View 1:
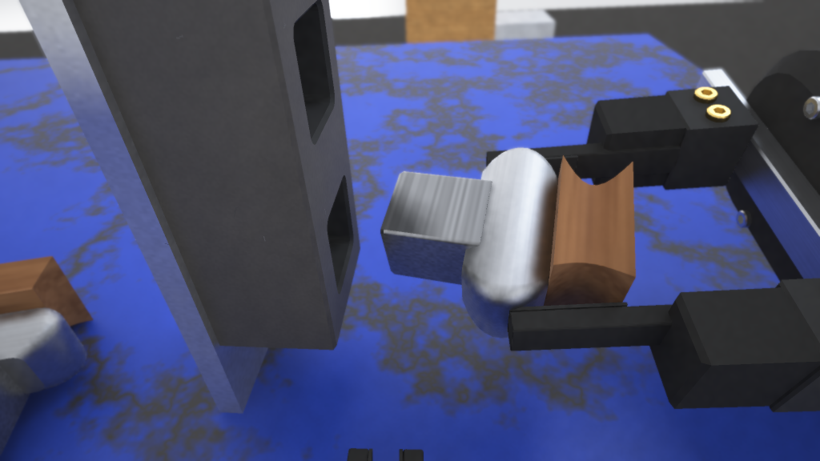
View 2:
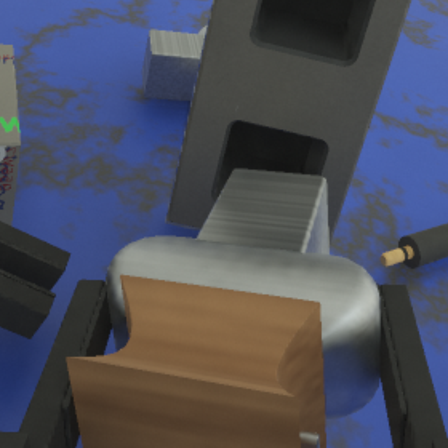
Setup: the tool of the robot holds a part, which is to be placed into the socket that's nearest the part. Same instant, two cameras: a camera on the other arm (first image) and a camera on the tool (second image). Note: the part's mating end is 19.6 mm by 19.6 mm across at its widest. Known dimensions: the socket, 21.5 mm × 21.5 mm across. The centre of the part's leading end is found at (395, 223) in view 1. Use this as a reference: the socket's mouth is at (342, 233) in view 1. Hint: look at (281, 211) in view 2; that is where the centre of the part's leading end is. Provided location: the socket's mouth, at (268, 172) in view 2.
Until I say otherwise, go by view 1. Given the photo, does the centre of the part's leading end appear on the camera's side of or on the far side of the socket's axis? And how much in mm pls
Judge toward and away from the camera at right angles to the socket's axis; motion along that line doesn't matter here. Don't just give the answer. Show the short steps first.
View 1: tip at (395, 223), socket at (342, 233)
View 2: tip at (281, 211), socket at (268, 172)
Let g be the gap along the axis, d the offset away from view 1's camera, and s the offset downward in view 1
s ≈ -3.0 mm
In view 1 it looks 13.6 mm out along the axis: 0.98 g + 0.22 d = 13.6
In view 2 it looks 3.6 mm across the axis (right is positive): 0.7 d - 0.71 s = 3.6
Solving: g = 13.4 mm, d = 2.1 mm
=> 2.1 mm to the far side
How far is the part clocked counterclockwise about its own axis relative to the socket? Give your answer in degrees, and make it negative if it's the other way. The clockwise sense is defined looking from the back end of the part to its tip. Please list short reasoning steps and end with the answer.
Across its tip, its midline runs from (385, 253) to (404, 195)
Matched to the socket, that would run from (384, 245) to (405, 203)
So it's rolled about 17° counterclockwise
=> 17
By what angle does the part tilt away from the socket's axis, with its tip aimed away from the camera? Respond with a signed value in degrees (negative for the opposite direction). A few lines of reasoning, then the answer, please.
If it were straight, the part would be seen about 84° from end-on
It's seen about 75° from end-on
Its back end leans 84 - 75 = 9° towards the camera, so its tip points away from the camera
=> 9
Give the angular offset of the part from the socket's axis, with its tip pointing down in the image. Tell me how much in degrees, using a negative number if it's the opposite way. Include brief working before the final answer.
Tip at (395, 223)
50 mm back along its center line: (601, 250)
If it were straight, that would be at (595, 226)
The difference has a component of 23.7 px down in the image
At about 4.15 px/mm, that's 23.7 / 4.15 = 5.7 mm
Its back end leans asin(5.7 / 50) = 7° that way, so its tip points up in the image
=> -7
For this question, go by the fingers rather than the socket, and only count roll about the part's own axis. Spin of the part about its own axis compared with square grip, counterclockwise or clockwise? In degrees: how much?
5 deg counterclockwise
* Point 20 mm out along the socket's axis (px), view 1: (420, 235)
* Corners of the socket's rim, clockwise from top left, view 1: (344, 175), (353, 240), (339, 294), (327, 225)
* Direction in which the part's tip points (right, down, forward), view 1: [-0.96, -0.13, 0.23]
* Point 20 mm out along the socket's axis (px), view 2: (262, 234)
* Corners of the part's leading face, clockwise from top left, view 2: (235, 168), (325, 176), (328, 254), (242, 244)
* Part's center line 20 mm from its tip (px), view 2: (256, 280)
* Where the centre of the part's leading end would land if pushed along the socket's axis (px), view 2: (284, 171)
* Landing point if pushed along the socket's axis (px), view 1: (343, 222)
